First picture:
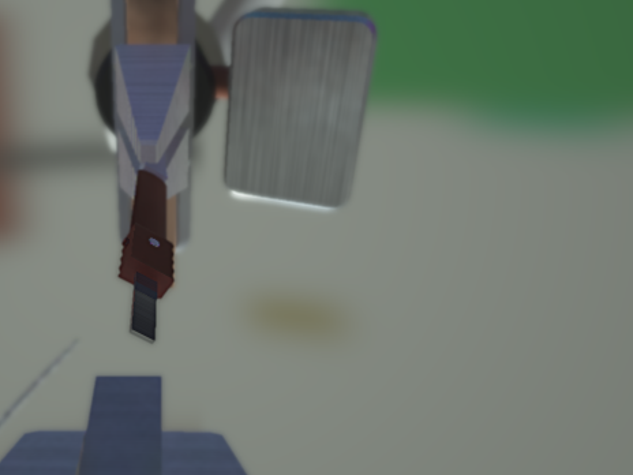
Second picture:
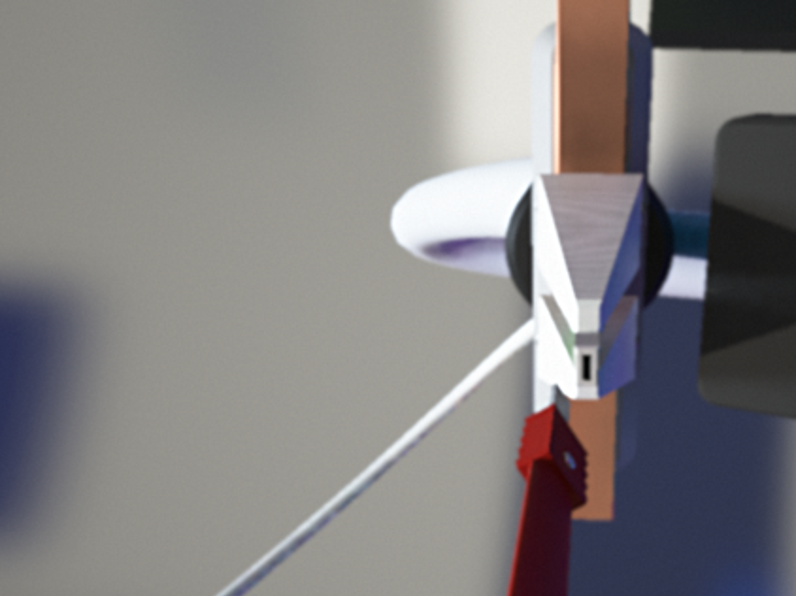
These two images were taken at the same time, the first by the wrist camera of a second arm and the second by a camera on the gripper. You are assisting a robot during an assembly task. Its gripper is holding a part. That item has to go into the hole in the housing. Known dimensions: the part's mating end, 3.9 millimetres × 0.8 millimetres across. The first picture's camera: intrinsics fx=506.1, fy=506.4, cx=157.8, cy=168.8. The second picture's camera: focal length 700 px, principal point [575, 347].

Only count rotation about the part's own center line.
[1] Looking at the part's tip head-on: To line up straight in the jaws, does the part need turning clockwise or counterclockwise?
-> Counterclockwise

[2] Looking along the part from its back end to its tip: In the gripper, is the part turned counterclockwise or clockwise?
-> Counterclockwise

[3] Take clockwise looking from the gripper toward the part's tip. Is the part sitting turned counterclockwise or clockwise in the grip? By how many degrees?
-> Counterclockwise, 32°

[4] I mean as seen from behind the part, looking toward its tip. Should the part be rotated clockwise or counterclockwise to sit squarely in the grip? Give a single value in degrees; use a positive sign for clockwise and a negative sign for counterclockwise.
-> 32
